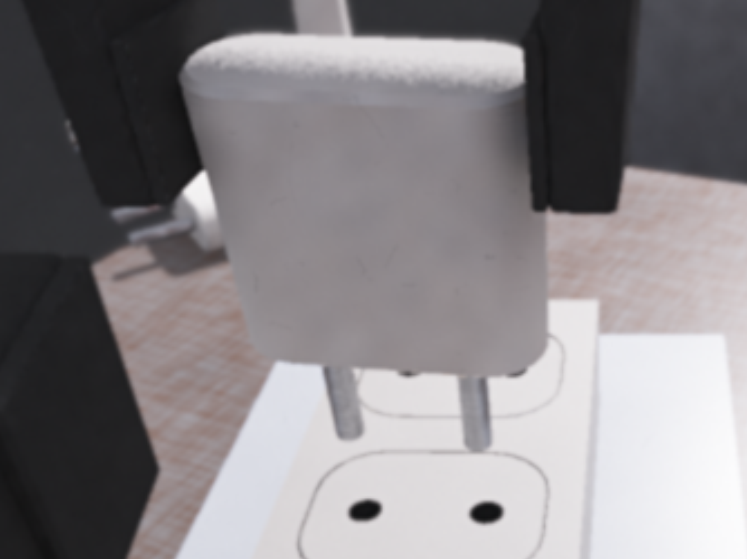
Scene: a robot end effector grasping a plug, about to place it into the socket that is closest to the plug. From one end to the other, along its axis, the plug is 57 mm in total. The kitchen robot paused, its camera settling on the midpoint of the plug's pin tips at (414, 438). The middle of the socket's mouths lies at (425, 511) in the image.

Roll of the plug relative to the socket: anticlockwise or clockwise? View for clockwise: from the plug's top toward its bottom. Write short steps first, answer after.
Across its bottom, its midline runs from (337, 432) to (492, 444)
Matched to the socket, that would run from (336, 435) to (493, 441)
So it's rolled about 3° clockwise
So: clockwise

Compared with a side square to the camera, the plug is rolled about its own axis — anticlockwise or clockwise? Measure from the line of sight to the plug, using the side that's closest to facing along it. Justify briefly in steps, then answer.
Across its bottom, its midline runs from (337, 432) to (492, 444)
Square to the camera, that would run from (334, 450) to (493, 426)
So it's rolled about 19° clockwise
So: clockwise

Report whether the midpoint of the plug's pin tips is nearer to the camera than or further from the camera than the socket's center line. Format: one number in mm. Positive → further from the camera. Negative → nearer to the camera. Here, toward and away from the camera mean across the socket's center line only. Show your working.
Bottom at (414, 438), socket at (425, 511)
Gap along the axis ≈ 14.6 mm
Pushed straight in, it lands at (425, 513)
Its miss has a component of 2.2 px nearer to the camera
Scale that way ≈ 4.27 px/mm
Offset = 2.2 / 4.27 = 0.5 mm
So: -0.5

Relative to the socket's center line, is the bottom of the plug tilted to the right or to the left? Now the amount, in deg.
0 degrees

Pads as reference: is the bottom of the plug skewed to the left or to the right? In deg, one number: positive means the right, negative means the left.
-2

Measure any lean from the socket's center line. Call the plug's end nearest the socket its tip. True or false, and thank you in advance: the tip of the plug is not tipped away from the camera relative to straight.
False

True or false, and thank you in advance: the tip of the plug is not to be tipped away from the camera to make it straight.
True
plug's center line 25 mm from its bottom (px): (393, 300)
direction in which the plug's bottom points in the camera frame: [0.03, 0.73, 0.68]
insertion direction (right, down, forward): [0.05, 0.81, 0.59]
